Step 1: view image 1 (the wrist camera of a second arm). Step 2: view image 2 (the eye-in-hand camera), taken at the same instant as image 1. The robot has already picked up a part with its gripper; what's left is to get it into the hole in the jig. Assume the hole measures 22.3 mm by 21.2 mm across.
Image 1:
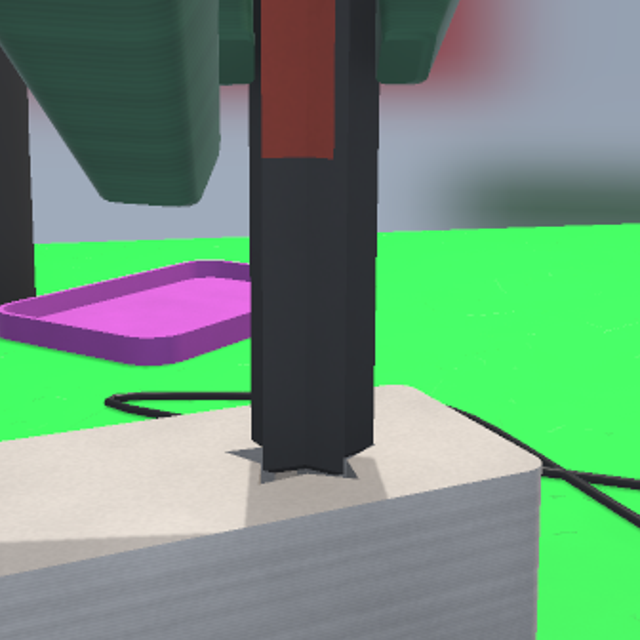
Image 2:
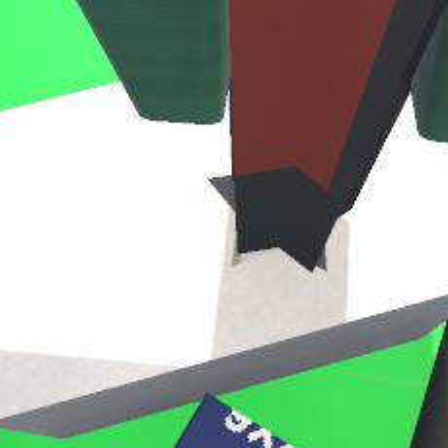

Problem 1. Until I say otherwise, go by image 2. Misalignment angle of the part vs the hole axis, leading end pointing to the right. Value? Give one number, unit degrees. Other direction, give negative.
-1

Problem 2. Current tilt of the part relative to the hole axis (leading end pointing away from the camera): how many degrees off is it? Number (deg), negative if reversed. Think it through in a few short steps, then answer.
If it were straight, the part would be seen about 15° from end-on
It's seen about 13° from end-on
Its top leans 15 - 13 = 2° nearer to the camera, so its leading end points further from the camera
Answer: 2

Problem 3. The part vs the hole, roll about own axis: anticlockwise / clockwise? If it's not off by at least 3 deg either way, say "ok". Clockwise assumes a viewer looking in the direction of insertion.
Clockwise

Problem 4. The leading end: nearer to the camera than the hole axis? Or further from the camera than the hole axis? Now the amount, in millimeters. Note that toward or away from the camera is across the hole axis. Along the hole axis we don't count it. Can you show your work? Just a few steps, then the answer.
Image 2: leading end at (286, 215), hole at (281, 205)
Image 1: leading end at (309, 457), hole at (303, 456)
Let g be the gap along the axis, d the offset away from image 2's camera, and s the offset to the right in image 2
s ≈ 1.0 mm
In image 2 it looks -1.3 mm out along the axis: 0.27 g + 0.96 d - 0.01 s = -1.3
In image 1 it looks -0.1 mm out along the axis: 0.93 g + 0.36 d - 0.01 s = -0.1
Solving: g = 0.5 mm, d = -1.5 mm
Answer: 1.5 mm nearer
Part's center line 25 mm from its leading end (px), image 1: (310, 288)
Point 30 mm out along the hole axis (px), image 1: (301, 252)
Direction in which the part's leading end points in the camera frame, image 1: [-0.02, 0.98, 0.20]
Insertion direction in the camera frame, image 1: [0.00, 0.99, 0.16]
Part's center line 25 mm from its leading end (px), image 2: (296, 168)
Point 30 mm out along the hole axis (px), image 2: (290, 134)
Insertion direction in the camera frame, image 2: [0.01, 0.34, 0.94]
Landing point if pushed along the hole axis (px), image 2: (286, 215)
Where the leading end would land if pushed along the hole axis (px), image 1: (309, 460)

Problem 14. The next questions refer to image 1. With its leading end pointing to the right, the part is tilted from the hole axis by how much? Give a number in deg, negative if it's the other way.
-1

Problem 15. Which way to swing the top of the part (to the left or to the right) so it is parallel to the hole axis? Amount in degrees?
1 deg left
